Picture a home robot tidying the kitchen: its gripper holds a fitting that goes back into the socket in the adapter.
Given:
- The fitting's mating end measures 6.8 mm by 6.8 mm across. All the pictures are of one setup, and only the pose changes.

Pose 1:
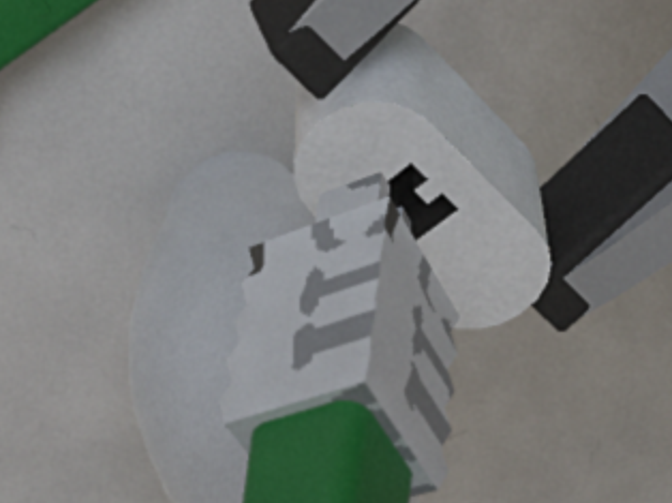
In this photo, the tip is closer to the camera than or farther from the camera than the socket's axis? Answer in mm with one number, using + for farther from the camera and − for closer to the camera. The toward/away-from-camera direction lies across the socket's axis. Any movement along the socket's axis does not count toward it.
-4.3

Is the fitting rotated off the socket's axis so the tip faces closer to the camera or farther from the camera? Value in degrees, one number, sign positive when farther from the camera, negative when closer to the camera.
-4.4

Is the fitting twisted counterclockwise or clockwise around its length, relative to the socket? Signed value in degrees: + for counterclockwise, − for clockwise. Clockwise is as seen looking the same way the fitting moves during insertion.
-15.1

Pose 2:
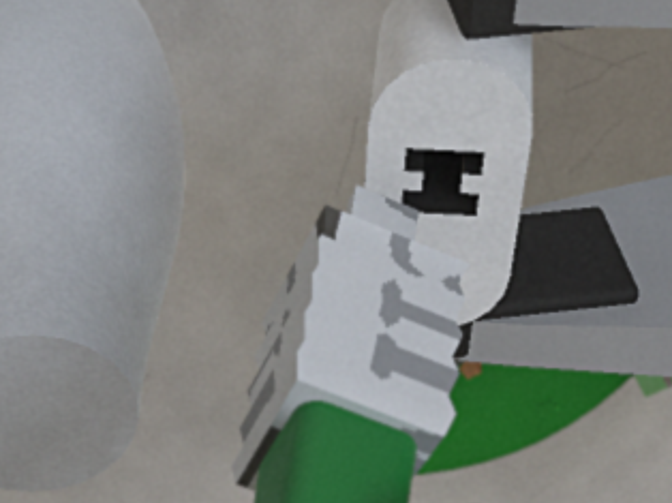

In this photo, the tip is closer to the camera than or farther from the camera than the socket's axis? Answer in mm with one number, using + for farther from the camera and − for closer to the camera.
3.1

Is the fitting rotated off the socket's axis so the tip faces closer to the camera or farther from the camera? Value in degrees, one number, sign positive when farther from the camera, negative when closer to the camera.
0.1

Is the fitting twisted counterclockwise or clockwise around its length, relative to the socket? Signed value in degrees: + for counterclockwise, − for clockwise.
-21.8

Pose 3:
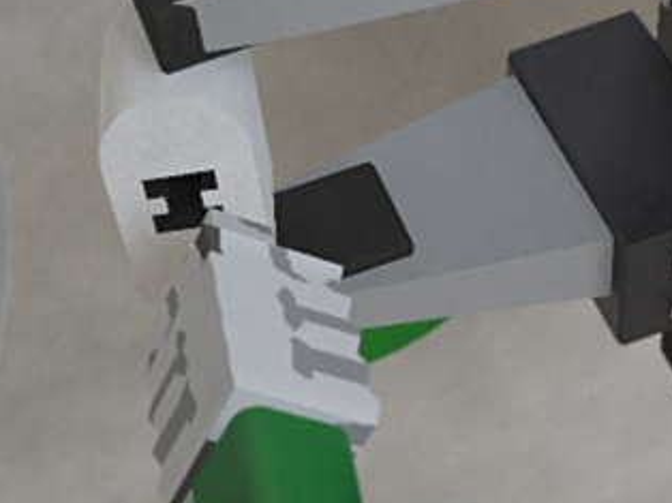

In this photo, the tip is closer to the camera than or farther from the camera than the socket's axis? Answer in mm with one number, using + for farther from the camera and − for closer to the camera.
-0.8

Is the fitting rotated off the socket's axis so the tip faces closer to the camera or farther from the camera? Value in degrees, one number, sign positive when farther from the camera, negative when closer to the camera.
9.3

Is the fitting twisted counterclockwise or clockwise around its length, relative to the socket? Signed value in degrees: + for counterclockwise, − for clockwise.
-35.1

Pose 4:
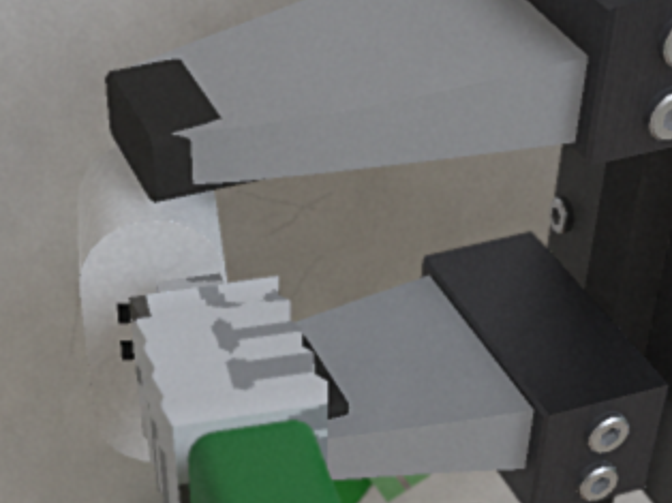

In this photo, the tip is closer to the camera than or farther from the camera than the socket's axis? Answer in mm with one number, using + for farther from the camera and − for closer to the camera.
-5.2

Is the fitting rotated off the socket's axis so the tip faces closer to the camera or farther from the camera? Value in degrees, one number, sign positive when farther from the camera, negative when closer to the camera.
6.5

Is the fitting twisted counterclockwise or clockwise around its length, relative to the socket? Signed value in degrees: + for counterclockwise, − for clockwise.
0.5
